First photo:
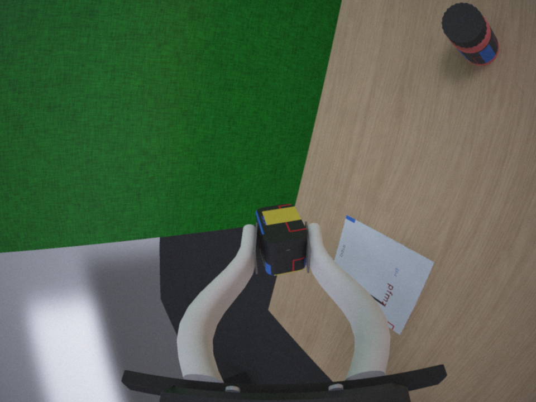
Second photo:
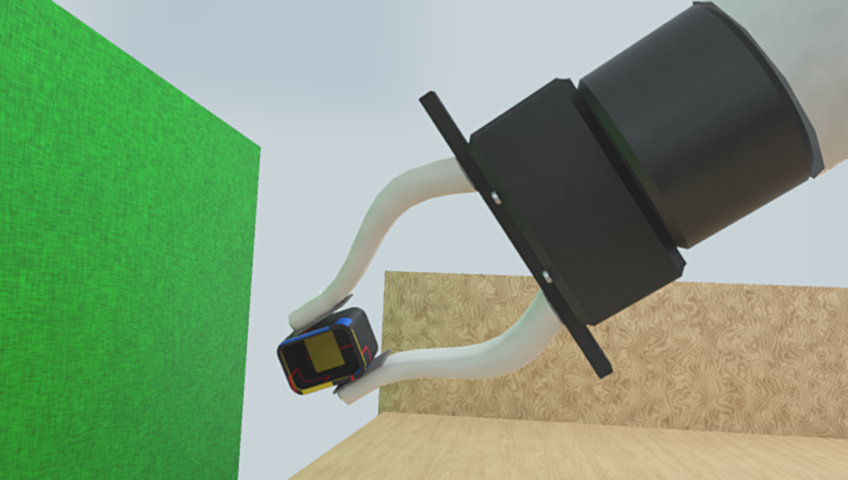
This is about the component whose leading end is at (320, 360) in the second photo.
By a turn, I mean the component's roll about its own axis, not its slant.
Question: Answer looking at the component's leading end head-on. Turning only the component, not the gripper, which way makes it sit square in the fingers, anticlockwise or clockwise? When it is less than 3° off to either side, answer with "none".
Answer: Anticlockwise

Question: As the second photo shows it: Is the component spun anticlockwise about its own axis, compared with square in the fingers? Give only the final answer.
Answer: No

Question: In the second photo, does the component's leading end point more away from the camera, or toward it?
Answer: Toward

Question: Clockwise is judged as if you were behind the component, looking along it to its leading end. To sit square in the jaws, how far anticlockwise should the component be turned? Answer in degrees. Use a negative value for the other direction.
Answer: -13

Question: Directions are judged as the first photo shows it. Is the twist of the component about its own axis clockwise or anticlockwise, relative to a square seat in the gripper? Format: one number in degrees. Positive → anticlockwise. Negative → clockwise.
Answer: 13
